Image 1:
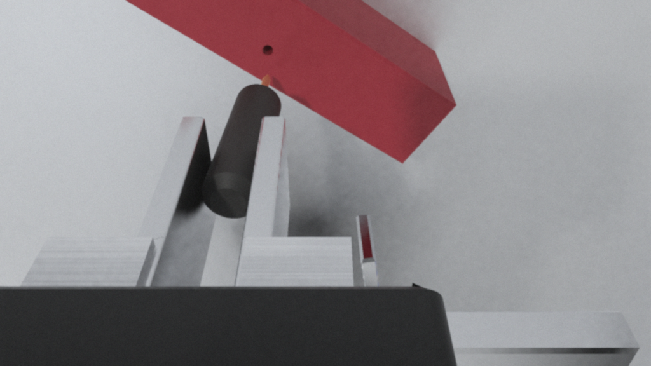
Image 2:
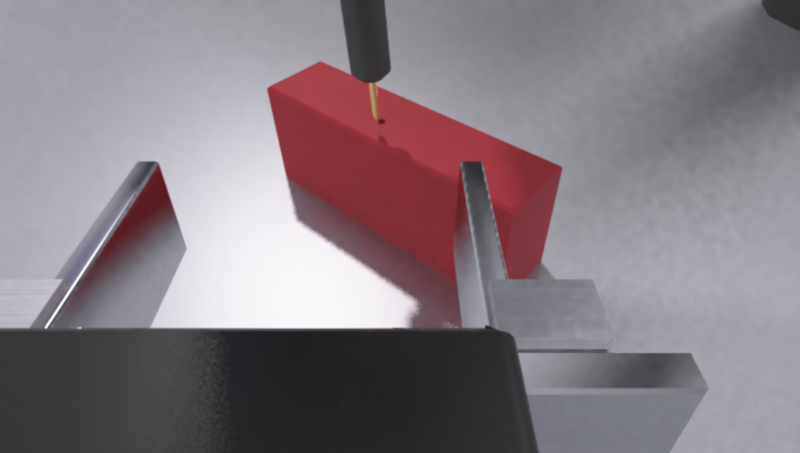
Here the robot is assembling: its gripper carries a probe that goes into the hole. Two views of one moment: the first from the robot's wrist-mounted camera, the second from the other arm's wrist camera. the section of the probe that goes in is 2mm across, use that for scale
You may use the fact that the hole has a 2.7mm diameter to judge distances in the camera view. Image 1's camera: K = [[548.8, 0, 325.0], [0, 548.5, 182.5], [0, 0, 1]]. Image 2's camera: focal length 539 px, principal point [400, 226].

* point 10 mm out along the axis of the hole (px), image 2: [379, 90]
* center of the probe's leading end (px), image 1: [268, 74]
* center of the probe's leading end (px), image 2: [377, 123]
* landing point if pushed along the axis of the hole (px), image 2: [377, 131]
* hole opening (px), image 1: [267, 50]
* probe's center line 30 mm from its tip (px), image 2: [364, 18]
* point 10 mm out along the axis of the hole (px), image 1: [264, 67]
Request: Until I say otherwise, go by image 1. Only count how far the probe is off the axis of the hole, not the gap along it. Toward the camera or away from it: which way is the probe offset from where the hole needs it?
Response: Away
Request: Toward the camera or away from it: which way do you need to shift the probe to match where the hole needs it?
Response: Toward
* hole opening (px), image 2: [381, 121]
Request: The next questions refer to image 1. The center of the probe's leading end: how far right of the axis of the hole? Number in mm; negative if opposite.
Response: +1.2
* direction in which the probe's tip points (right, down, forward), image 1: [0.05, -0.59, 0.81]
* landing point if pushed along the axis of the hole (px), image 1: [268, 70]
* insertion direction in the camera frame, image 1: [0.00, -0.60, 0.80]
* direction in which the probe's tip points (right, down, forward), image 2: [0.08, 0.73, 0.68]
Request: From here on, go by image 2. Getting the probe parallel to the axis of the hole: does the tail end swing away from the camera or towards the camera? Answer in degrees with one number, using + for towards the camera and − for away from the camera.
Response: +1
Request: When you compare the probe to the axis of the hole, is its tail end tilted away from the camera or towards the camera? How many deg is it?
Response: away, 1 degree
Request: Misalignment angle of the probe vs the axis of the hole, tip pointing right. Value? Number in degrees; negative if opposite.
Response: +3
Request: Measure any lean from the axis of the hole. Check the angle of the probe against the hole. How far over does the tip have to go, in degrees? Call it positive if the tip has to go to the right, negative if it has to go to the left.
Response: -3°
